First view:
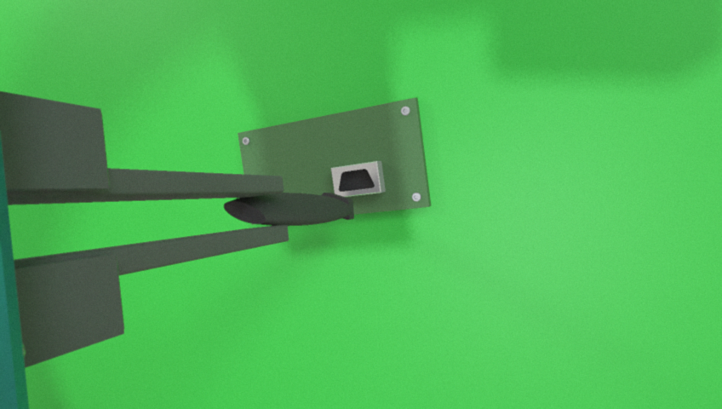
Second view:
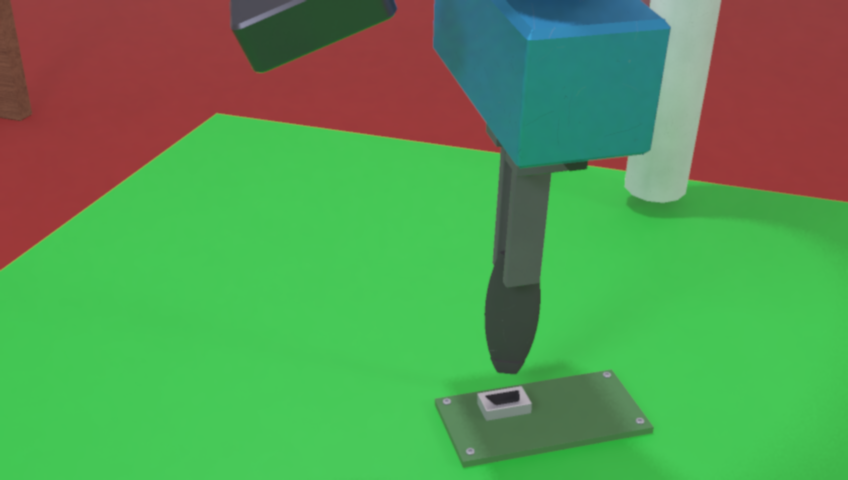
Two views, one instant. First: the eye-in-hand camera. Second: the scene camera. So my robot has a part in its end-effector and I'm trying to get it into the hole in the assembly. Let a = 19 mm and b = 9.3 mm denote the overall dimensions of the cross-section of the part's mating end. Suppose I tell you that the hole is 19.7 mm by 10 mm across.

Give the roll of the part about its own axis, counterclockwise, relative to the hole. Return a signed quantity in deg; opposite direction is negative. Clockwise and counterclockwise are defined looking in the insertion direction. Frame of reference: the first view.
-22
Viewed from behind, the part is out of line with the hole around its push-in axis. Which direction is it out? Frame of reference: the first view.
Clockwise
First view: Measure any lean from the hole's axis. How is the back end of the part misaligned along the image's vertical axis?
Tilted up
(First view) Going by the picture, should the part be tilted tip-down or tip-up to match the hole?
tip-up
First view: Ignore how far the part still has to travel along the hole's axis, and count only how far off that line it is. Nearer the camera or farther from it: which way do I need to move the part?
Nearer the camera.
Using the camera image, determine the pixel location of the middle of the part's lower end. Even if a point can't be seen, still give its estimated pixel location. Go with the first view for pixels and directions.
[341, 204]
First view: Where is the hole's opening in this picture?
[355, 180]
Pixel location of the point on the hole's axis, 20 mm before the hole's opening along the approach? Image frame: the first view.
[338, 182]
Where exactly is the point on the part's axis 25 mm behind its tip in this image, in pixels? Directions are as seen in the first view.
[316, 206]
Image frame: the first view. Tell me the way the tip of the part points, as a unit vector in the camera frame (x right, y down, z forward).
[0.38, -0.04, 0.92]
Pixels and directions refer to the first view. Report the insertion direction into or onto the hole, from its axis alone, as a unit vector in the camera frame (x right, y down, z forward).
[0.37, -0.11, 0.92]
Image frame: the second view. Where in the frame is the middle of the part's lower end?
[506, 369]
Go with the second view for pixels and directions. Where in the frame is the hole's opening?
[504, 398]
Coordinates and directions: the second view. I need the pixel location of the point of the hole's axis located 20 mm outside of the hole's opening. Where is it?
[506, 367]
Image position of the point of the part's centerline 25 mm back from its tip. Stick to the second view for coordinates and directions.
[510, 333]
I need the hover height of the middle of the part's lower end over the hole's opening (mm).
10 mm
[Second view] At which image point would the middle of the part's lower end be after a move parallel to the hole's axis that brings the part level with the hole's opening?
[506, 384]
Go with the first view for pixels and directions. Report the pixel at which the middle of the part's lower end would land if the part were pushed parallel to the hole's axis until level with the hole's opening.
[349, 202]
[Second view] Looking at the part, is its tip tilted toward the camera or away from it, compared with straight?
away
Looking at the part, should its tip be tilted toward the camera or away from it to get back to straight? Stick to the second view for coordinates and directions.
toward
